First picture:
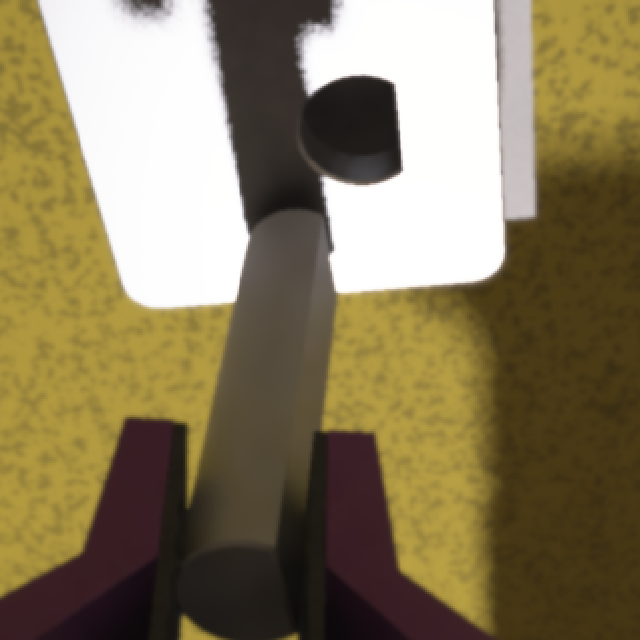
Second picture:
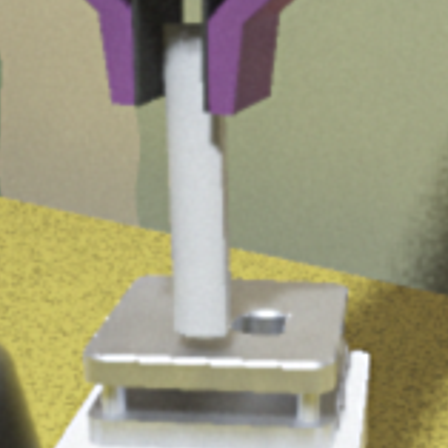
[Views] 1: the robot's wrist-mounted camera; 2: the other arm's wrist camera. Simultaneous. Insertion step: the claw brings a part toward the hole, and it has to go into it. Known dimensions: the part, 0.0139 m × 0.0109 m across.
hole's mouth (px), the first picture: (360, 132)
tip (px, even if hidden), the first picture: (299, 257)
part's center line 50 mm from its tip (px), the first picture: (257, 522)
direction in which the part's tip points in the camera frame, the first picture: [0.05, -0.67, 0.74]
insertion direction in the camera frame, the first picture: [0.01, -0.75, 0.67]
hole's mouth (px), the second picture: (264, 323)
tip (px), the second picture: (209, 330)
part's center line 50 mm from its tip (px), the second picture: (201, 79)
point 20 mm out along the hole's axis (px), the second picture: (264, 233)
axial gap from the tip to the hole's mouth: 3.2 mm
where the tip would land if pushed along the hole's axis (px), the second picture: (209, 345)
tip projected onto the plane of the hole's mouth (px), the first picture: (300, 241)

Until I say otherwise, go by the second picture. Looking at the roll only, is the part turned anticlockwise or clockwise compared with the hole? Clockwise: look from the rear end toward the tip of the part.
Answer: anticlockwise

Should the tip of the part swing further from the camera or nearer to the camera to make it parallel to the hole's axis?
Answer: further

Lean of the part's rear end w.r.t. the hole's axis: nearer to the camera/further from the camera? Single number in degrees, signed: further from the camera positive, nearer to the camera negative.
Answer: 7

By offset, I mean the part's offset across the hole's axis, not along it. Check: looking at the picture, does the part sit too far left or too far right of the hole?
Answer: Too far left

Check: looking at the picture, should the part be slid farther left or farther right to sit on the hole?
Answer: Farther right

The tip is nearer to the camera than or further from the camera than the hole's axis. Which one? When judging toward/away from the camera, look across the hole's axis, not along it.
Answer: nearer

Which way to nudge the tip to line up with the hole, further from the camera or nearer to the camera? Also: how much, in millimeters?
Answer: further, 13.6 mm

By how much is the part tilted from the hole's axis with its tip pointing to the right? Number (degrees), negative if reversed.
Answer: 1

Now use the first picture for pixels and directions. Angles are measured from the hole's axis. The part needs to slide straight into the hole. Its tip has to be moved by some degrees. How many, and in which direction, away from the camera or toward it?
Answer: 6 degrees, toward the camera.

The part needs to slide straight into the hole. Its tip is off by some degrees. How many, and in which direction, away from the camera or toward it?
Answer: 6 degrees, away from the camera.
